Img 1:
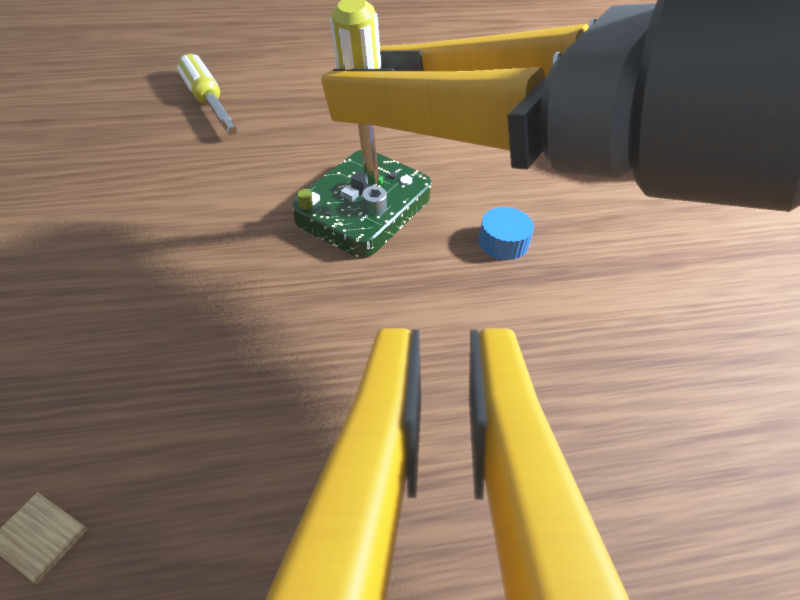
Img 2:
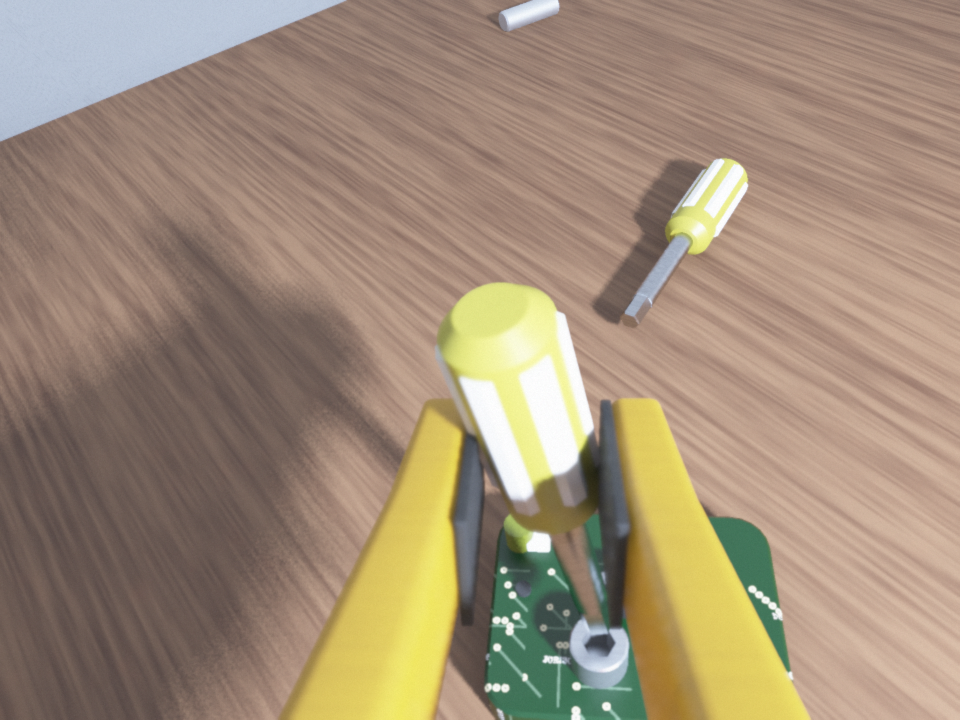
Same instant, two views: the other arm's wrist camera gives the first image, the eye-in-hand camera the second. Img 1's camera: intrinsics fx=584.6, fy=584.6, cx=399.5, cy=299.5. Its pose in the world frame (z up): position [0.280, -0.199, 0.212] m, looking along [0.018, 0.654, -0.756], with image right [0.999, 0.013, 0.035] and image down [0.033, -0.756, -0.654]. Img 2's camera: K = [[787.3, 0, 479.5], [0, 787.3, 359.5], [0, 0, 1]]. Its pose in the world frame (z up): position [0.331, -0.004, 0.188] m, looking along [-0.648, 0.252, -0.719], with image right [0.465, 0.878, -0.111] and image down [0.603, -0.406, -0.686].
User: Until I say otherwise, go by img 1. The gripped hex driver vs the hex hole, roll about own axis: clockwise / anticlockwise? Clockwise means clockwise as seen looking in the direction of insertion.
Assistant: anticlockwise
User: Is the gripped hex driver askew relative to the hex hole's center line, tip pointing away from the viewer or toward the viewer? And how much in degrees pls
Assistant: away, 7°
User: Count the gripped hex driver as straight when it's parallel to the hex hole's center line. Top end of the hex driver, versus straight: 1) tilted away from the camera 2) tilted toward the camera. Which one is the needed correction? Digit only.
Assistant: 1
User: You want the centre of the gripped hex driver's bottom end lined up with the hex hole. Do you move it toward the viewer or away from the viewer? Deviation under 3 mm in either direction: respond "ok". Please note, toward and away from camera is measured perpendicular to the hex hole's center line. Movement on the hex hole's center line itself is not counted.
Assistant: ok
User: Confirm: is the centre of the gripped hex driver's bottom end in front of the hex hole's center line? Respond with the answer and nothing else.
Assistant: no
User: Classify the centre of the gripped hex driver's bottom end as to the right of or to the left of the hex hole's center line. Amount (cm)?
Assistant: left, 0.11 cm
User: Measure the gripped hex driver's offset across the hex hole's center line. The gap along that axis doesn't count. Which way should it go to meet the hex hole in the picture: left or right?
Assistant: Right
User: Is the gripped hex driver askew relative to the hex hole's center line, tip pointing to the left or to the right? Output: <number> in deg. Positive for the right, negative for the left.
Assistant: +5
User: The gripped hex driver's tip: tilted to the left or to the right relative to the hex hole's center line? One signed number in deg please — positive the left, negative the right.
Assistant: -5
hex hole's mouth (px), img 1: [374, 193]
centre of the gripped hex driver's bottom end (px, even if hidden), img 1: [372, 180]
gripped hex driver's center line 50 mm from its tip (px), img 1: [362, 96]
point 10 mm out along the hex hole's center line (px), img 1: [374, 177]
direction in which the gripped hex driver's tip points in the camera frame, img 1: [0.04, 0.55, 0.83]
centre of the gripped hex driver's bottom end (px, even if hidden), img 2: [598, 620]
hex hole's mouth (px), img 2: [598, 642]
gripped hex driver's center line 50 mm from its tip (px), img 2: [551, 486]
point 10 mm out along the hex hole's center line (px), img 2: [598, 621]
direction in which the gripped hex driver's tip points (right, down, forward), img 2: [0.26, 0.67, 0.69]
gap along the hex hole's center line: 0.72 cm
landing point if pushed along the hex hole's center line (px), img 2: [598, 635]
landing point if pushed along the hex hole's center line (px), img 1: [372, 192]
